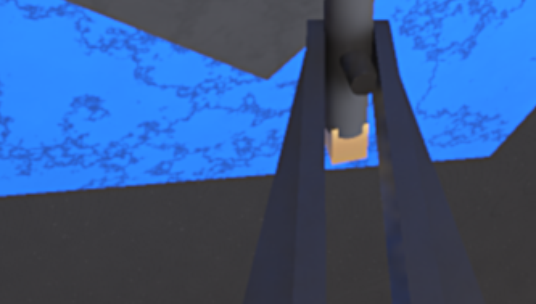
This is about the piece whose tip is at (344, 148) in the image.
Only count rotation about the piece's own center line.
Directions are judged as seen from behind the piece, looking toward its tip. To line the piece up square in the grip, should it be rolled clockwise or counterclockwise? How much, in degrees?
Clockwise, 14°
